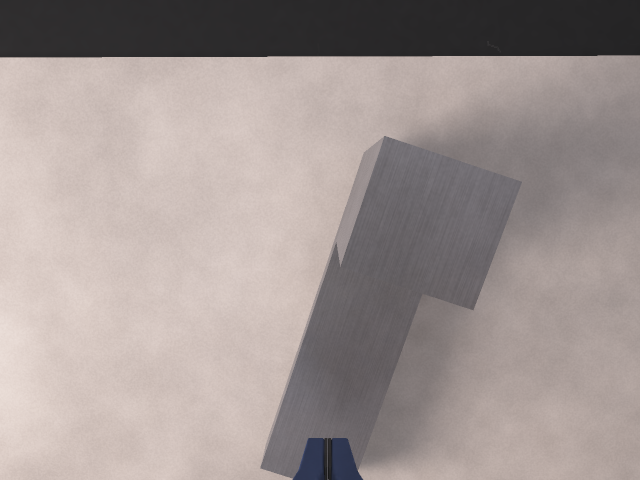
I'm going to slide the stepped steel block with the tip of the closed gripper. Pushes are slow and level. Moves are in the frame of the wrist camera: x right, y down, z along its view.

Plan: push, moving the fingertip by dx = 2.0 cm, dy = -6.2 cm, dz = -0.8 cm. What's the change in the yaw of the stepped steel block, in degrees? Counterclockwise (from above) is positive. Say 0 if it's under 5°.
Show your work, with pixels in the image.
The push goes from (327, 457) to (397, 259).
In the image, it goes mostly up.
The center of mass is at (378, 281). Projected to the push's height, it's at (385, 295).
The push's line passes through the center of mass.
Pushing up, through the center of mass, slides it with almost no turn.
Answer: 0
